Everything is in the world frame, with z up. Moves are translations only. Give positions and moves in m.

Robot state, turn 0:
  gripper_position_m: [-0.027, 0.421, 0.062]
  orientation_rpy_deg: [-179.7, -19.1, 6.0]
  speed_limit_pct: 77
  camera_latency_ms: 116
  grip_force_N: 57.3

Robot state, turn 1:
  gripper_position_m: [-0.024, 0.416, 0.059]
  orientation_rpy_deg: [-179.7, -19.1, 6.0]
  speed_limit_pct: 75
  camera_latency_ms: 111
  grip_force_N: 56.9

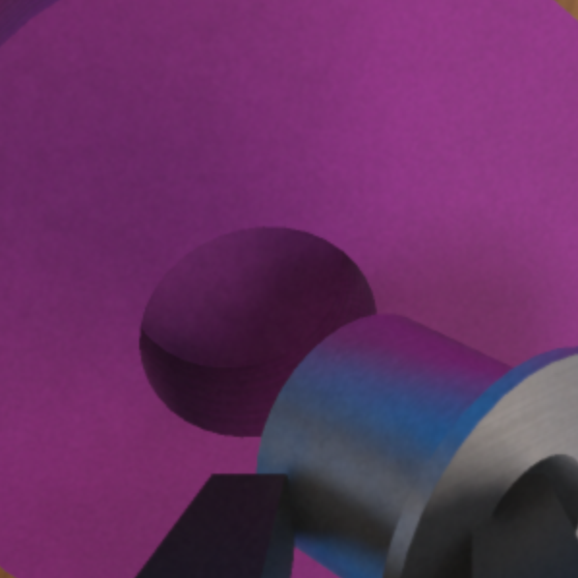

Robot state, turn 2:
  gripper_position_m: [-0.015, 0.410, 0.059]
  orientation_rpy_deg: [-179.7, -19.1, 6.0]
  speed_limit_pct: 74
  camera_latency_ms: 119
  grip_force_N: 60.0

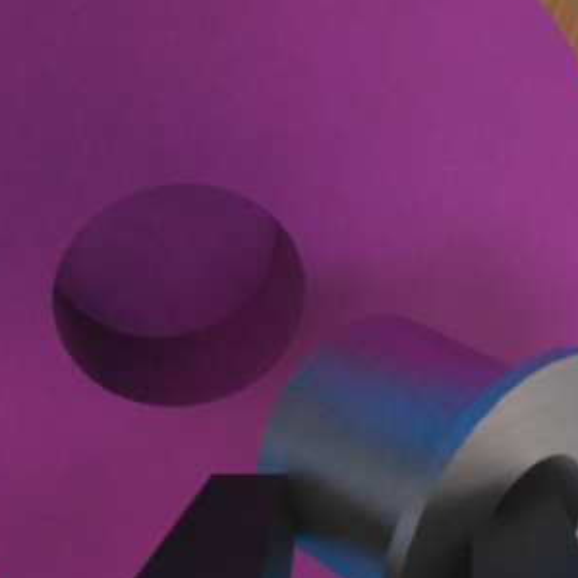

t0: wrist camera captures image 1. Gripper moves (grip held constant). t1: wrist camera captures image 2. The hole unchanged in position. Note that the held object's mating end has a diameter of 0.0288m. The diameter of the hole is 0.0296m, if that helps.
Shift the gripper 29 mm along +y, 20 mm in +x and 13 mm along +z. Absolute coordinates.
[0.005, 0.439, 0.072]
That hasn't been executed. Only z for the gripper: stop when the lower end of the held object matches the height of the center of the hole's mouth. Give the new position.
[-0.015, 0.410, 0.040]
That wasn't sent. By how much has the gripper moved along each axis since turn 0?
[0.012, -0.011, -0.003]
